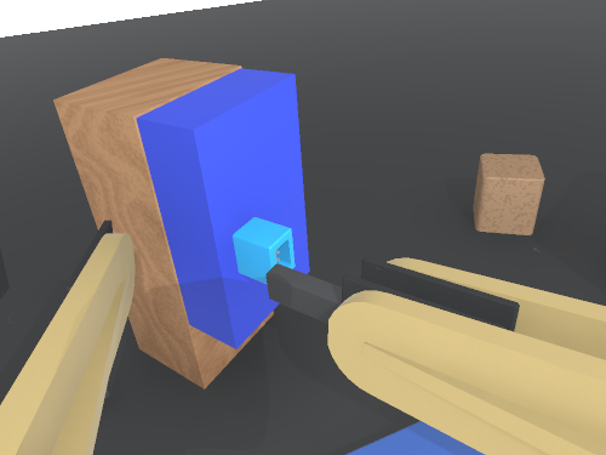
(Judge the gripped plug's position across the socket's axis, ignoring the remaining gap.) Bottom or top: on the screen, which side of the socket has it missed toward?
bottom
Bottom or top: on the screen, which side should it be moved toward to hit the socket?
top
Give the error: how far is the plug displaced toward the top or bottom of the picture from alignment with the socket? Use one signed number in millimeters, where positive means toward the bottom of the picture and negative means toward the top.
+6.2 mm
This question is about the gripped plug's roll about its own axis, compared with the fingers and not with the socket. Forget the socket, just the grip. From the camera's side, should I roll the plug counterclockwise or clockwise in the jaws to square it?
clockwise
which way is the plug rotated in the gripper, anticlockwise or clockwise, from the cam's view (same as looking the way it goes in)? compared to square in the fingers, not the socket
anticlockwise
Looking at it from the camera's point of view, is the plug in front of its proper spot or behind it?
front
